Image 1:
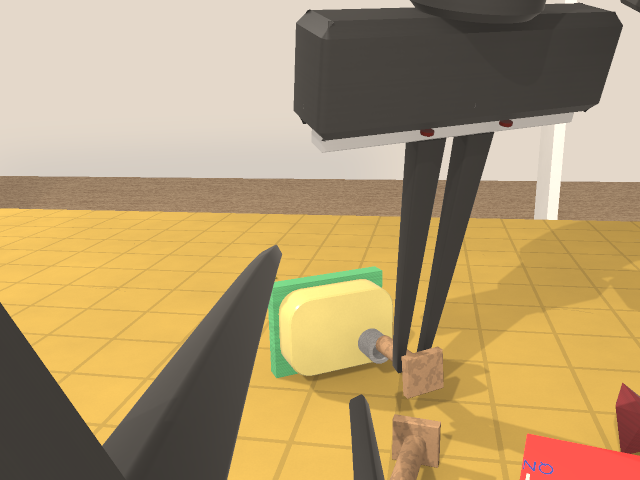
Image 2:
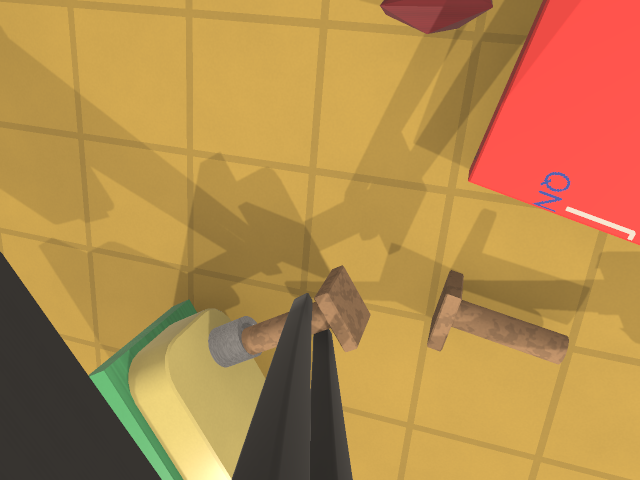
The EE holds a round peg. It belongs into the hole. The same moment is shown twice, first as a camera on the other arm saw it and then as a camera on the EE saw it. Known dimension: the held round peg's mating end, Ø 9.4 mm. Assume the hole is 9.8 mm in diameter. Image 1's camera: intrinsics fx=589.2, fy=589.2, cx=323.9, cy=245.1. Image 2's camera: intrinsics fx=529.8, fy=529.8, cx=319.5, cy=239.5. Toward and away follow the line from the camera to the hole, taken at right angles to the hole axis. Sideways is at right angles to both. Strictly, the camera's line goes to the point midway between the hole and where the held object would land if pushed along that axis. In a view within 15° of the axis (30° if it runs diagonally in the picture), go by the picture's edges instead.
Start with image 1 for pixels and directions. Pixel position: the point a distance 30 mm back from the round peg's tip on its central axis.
[414, 366]

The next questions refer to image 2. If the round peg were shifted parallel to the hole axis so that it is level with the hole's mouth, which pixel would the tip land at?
[245, 343]

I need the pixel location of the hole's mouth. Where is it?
[251, 336]

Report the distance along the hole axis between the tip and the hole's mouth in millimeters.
2.2 mm

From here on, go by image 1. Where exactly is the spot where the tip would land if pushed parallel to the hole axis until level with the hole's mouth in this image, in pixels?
[381, 342]

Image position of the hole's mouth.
[381, 350]

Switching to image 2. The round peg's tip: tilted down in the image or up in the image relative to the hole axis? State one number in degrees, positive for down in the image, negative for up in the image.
-1

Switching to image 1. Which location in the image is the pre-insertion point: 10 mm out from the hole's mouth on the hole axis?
[391, 358]

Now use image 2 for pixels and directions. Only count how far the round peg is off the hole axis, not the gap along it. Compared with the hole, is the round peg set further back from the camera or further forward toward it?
Further forward

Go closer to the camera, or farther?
Farther.

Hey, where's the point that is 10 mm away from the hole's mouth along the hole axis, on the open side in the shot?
[274, 327]

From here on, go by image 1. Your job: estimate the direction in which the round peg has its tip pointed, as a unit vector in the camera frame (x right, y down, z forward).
[-0.40, -0.21, 0.89]

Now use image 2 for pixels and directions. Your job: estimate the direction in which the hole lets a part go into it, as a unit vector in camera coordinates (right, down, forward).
[-0.84, 0.37, 0.39]

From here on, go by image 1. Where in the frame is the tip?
[383, 343]

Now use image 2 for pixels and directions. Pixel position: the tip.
[250, 341]

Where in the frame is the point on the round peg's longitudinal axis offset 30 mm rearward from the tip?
[324, 314]

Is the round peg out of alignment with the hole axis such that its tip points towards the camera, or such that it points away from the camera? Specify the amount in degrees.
Away, 2 deg

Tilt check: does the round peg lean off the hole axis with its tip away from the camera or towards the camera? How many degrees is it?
Away, 2 deg

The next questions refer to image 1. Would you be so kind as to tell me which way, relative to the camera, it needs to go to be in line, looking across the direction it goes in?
Away from the camera

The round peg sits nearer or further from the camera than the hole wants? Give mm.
Nearer, 3.4 mm.
